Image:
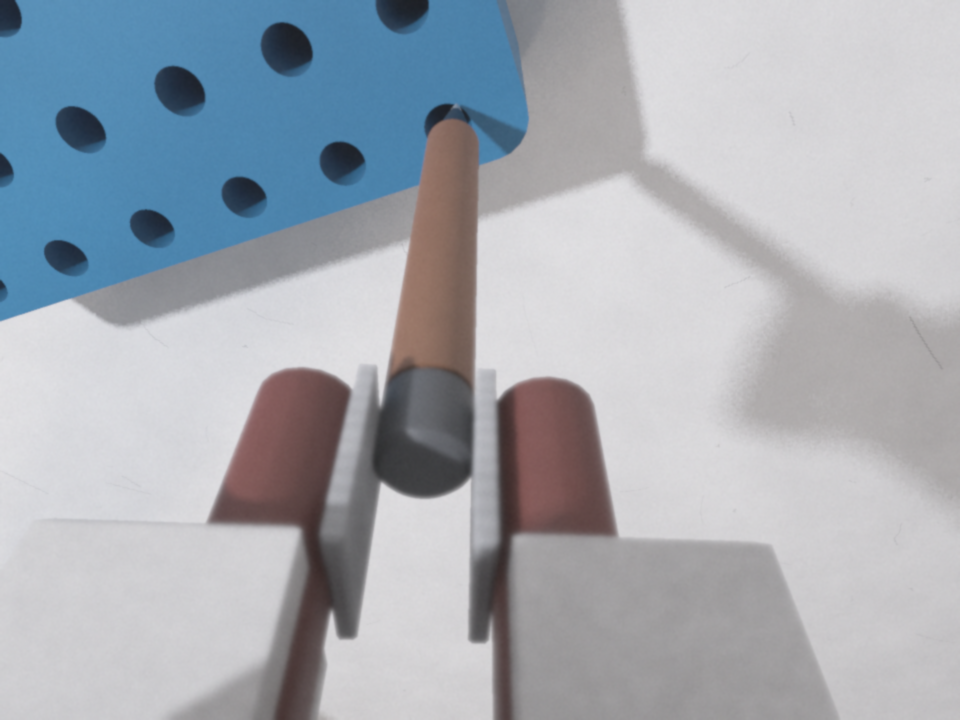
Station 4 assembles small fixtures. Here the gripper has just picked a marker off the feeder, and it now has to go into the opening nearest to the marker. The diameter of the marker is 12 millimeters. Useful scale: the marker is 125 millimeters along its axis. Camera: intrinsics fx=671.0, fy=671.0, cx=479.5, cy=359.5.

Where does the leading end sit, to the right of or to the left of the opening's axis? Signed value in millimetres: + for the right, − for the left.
+2
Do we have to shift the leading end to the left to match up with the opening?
yes
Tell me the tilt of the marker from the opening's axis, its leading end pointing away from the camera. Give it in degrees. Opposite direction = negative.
0
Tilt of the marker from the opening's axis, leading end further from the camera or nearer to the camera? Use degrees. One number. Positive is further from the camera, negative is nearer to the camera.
0
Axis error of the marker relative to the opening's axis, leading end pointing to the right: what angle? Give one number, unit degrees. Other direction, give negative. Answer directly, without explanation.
0
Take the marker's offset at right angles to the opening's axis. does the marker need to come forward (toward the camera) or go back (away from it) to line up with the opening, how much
back, 7 mm
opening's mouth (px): (448, 127)
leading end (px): (456, 106)
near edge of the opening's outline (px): (450, 103)
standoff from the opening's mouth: 2 mm
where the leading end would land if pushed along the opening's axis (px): (456, 103)
